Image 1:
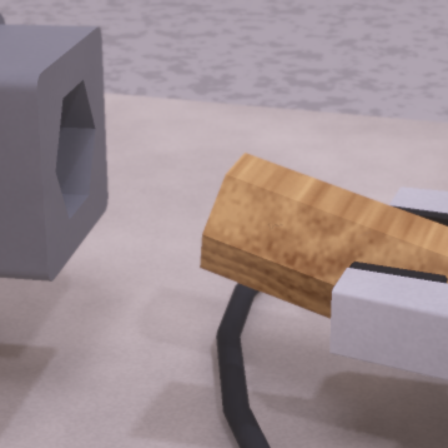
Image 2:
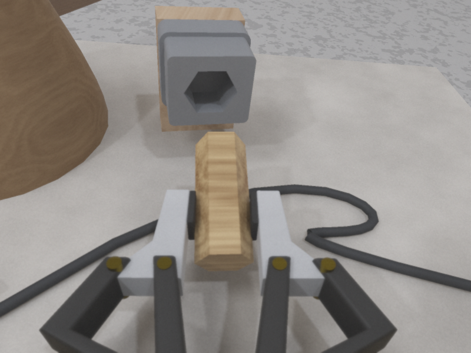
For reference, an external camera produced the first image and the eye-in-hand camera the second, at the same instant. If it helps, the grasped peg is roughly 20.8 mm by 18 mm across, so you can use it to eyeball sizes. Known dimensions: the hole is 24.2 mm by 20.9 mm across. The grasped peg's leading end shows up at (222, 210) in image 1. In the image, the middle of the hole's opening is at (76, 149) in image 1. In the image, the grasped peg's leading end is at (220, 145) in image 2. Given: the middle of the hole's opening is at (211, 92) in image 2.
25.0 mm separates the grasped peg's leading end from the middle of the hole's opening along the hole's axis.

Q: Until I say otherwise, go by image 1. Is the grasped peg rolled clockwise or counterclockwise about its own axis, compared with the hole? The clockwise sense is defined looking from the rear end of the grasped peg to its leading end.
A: counterclockwise
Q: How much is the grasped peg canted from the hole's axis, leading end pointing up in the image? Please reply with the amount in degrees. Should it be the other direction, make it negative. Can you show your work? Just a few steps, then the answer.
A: Leading end at (222, 210)
20 mm back along its center line: (333, 252)
If it were straight, that would be at (341, 217)
The difference has a component of 35.6 px down in the image
At about 6.08 px/mm, that's 35.6 / 6.08 = 5.9 mm
Its rear end leans asin(5.9 / 20) = 17° that way, so its leading end points up in the image
So: 17
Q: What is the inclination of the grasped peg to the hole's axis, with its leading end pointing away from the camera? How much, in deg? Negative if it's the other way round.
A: 2
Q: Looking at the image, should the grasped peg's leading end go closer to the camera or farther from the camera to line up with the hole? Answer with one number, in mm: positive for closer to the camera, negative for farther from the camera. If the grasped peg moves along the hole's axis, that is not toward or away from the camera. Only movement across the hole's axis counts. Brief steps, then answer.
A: Image 1: leading end at (222, 210), hole at (76, 149)
Image 2: leading end at (220, 145), hole at (211, 92)
Let g be the gap along the axis, d the offset away from image 1's camera, and s the offset downward in image 1
s ≈ 9.0 mm
In image 1 it looks 25.0 mm out along the axis: 0.96 g + 0.28 d - 0.01 s = 25.0
In image 2 it looks -2.4 mm across the axis (right is positive): 0.8 d - 0.6 s = -2.4
Solving: g = 25.0 mm, d = 3.7 mm
So: 3.7
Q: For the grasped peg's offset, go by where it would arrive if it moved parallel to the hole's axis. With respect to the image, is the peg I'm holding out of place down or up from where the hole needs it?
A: down
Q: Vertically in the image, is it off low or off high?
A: Low
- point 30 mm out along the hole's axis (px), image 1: (251, 157)
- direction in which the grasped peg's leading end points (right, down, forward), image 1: [-0.91, -0.36, 0.22]
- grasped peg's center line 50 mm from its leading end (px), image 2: (224, 261)
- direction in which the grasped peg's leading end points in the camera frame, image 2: [-0.05, -0.86, 0.51]
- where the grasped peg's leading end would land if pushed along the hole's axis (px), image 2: (211, 110)
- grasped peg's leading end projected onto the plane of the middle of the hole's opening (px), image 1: (79, 202)
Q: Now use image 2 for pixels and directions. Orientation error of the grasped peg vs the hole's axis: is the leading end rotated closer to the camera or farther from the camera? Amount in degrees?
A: closer, 13°
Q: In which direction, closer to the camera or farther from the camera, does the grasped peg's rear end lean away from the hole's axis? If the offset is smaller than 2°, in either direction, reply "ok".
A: farther
